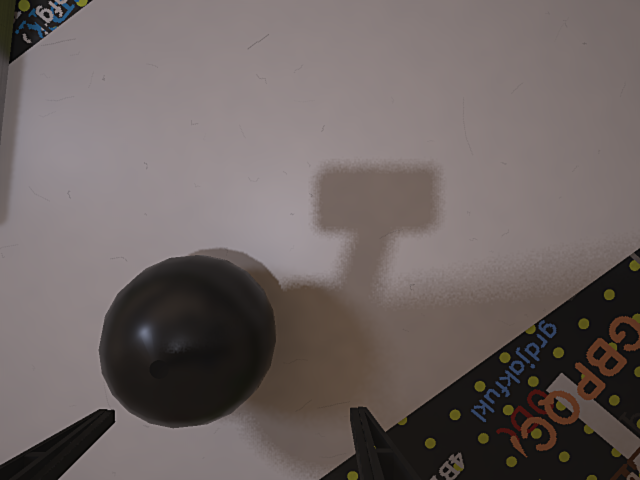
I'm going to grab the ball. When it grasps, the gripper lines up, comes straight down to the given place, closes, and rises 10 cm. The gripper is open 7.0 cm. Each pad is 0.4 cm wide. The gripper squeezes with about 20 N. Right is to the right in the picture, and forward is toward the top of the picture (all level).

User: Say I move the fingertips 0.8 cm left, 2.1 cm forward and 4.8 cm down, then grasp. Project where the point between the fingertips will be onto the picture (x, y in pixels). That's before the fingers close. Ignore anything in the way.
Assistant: [238, 307]

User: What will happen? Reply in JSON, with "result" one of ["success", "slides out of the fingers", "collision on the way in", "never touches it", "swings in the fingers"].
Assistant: {"result": "collision on the way in"}
